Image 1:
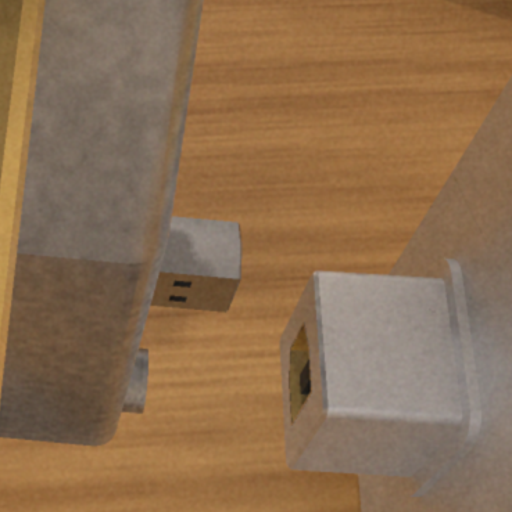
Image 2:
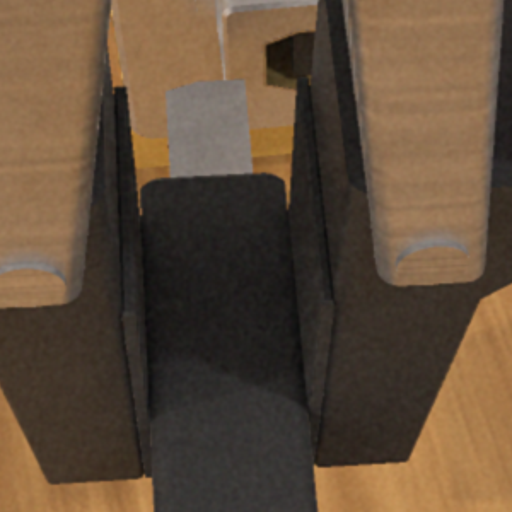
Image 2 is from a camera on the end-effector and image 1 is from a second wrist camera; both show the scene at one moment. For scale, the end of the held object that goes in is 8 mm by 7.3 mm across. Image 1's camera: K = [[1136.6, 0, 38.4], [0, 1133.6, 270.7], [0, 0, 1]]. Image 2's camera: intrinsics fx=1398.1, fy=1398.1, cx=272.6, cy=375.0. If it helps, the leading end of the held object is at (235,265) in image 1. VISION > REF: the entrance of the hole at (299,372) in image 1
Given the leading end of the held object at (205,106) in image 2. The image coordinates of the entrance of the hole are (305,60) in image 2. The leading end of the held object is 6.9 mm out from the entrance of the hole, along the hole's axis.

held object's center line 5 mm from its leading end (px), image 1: (187,261)
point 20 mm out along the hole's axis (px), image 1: (106,360)
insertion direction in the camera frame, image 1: [1.00, 0.06, 0.00]
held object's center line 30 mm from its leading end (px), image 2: (225,391)
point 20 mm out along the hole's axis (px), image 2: (332,230)
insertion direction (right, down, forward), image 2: [-0.11, -0.89, 0.45]
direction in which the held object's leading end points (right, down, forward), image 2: [-0.08, -0.89, 0.45]
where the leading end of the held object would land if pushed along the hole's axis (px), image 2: (198,49)
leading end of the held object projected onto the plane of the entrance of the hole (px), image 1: (300,269)
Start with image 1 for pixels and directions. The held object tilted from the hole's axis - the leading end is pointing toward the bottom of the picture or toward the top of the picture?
down
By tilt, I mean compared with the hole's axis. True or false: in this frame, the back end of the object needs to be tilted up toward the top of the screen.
False
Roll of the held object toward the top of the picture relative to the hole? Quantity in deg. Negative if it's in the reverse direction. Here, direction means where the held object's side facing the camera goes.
-2
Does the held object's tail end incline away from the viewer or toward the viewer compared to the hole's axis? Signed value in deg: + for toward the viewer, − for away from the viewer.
-1
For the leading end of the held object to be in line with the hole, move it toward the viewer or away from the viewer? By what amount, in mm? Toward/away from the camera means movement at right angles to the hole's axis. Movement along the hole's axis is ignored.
toward, 1.9 mm
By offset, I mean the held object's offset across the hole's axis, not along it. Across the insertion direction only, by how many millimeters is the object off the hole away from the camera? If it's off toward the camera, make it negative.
+1.9 mm
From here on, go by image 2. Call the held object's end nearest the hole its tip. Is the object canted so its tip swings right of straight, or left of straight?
Right
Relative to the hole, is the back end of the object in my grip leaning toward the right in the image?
No
